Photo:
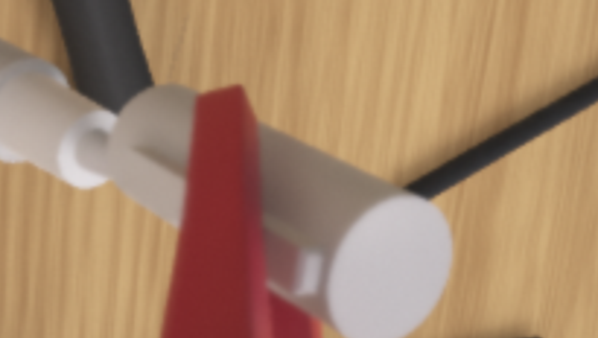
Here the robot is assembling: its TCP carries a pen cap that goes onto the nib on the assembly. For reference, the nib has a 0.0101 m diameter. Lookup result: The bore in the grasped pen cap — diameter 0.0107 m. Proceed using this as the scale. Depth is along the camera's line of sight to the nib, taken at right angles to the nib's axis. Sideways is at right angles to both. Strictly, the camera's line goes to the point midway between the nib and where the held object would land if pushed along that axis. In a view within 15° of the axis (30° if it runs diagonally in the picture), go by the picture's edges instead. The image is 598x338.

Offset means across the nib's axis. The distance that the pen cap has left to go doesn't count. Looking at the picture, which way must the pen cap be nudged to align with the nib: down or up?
Down

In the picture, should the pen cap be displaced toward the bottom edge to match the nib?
Yes

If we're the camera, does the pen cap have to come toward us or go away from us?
away from us

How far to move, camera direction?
2 mm away from the camera.

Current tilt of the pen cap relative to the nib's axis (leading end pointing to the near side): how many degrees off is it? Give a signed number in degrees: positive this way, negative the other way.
-8

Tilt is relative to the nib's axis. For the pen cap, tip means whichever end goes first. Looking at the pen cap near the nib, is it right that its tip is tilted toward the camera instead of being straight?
No
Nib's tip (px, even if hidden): (143, 177)
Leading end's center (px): (161, 143)
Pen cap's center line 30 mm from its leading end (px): (334, 239)
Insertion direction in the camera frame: [-0.65, -0.29, 0.70]
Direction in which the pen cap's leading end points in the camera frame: [-0.56, -0.25, 0.79]
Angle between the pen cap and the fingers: 39 degrees
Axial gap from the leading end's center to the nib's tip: 2 mm
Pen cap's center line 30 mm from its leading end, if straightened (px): (364, 249)
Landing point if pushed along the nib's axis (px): (148, 136)
